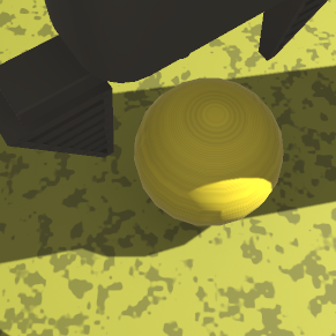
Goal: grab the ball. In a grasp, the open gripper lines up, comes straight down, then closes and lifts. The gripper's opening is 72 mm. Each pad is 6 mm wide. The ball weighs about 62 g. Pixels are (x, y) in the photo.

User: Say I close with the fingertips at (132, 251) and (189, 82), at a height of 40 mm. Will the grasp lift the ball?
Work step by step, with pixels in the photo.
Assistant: Way in: a finger hits the ball at (196, 80).
Answer: No
